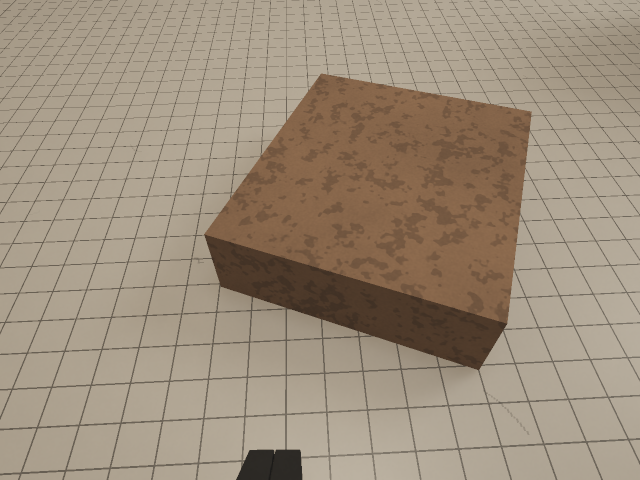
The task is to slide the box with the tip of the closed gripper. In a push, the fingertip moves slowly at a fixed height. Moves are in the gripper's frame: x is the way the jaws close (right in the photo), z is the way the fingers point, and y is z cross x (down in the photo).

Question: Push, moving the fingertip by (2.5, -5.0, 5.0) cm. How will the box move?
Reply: It slides along with almost no turn.

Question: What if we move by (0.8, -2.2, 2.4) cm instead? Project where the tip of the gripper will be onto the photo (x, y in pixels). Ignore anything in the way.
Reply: (314, 329)
